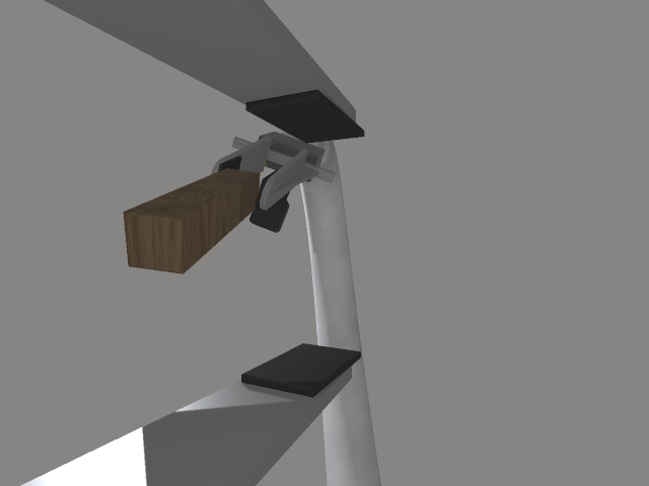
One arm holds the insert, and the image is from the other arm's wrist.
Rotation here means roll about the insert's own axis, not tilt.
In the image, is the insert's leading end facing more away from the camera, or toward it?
toward
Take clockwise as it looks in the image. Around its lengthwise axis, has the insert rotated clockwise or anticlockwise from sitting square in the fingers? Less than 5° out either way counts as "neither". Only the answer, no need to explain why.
anticlockwise
